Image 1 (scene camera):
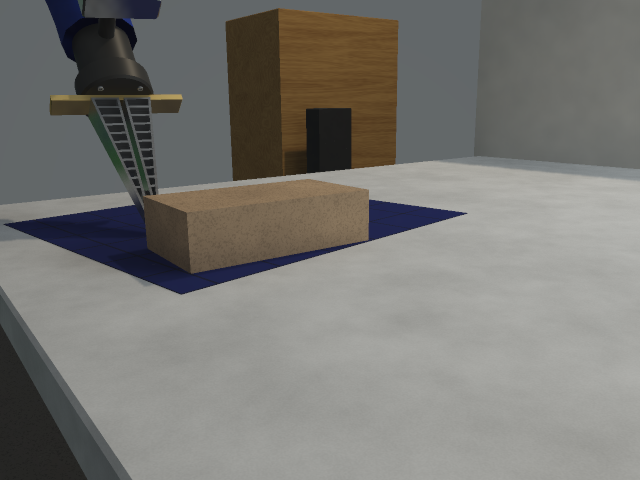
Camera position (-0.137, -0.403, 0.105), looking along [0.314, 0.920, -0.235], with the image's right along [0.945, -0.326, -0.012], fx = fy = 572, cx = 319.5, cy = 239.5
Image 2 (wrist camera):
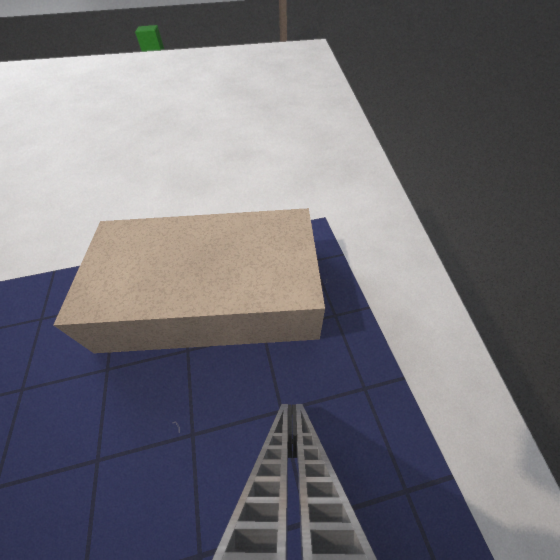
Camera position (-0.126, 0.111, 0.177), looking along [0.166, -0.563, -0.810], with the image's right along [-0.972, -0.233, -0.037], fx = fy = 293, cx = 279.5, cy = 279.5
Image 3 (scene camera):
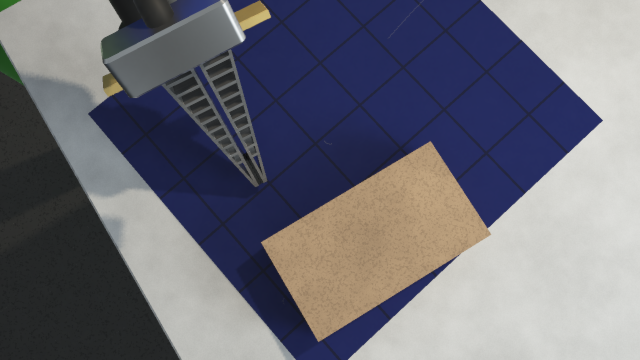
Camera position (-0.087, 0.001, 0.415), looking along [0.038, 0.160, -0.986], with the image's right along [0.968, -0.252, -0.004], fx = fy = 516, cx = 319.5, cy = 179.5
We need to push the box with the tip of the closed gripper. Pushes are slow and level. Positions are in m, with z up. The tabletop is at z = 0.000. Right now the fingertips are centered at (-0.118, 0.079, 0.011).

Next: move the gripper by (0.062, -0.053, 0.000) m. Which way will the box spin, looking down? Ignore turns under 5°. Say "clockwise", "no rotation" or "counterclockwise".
no rotation

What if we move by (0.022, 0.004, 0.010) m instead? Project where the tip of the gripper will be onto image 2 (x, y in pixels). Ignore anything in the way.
(246, 408)

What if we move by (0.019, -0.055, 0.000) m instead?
(281, 315)
